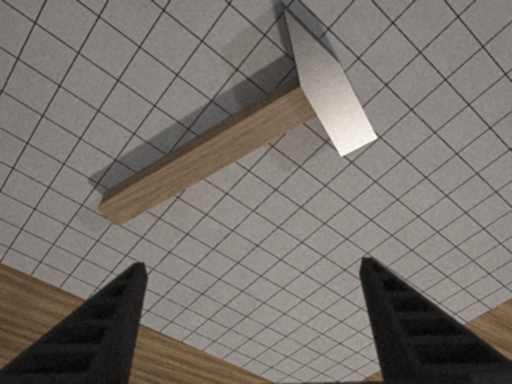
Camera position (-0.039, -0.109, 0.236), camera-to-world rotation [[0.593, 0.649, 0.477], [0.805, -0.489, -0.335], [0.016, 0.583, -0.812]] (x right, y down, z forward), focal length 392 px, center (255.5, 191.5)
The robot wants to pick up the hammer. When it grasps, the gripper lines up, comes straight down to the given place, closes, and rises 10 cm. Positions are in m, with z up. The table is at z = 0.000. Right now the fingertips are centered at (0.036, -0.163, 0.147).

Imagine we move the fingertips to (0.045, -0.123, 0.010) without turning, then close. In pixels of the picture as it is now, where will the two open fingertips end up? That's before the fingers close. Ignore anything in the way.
(257, 73) and (375, 71)

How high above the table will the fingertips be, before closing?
0.010 m

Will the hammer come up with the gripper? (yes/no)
yes

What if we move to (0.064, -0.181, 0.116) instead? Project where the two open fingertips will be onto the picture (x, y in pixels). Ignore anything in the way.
(178, 269) and (337, 265)

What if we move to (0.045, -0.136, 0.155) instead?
(229, 265) and (464, 259)
